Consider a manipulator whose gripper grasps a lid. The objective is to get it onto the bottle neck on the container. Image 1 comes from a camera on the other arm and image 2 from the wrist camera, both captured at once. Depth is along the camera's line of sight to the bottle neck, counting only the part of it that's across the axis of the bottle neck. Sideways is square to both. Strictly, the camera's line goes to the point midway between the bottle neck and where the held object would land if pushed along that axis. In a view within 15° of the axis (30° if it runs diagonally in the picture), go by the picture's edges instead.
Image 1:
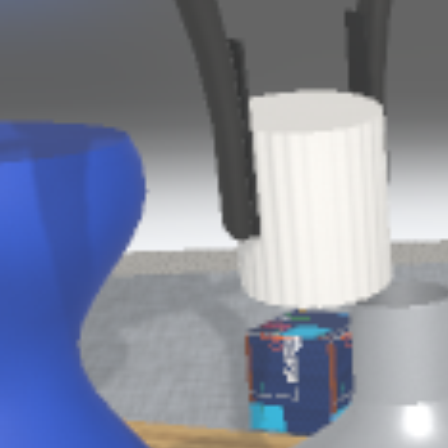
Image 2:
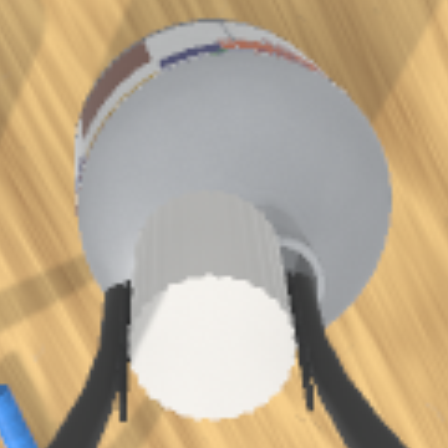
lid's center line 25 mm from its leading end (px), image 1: x=306, y=135
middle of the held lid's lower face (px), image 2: x=206, y=255
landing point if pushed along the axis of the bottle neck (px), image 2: x=204, y=248
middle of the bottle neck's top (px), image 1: x=405, y=293
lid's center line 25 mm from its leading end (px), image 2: x=211, y=334

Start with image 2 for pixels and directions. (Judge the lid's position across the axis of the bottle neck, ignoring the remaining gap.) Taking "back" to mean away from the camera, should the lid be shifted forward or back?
back

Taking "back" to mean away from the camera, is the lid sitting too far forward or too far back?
too far forward
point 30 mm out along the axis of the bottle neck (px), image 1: x=398, y=117

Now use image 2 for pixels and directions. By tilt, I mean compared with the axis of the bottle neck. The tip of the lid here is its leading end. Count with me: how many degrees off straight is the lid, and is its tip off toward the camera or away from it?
4 degrees, toward the camera.

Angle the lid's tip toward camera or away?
away
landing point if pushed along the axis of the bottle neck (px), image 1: x=318, y=299
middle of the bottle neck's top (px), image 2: x=273, y=287
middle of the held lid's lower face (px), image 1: x=317, y=279
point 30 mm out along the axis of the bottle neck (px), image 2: x=311, y=366

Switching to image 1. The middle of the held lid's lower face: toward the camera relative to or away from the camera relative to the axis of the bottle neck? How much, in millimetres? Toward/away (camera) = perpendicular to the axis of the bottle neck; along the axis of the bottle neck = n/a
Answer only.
toward, 1.6 mm
